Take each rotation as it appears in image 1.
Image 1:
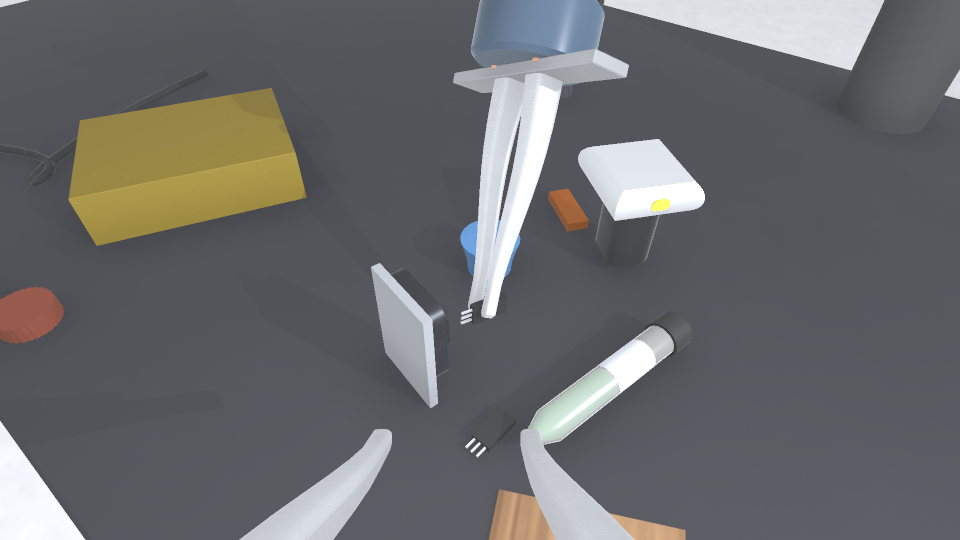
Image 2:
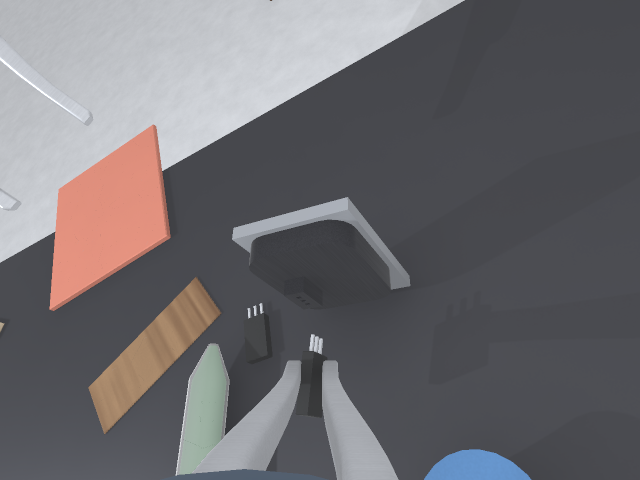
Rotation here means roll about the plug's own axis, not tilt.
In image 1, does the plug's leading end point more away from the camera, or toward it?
toward
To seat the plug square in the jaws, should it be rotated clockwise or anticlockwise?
anticlockwise
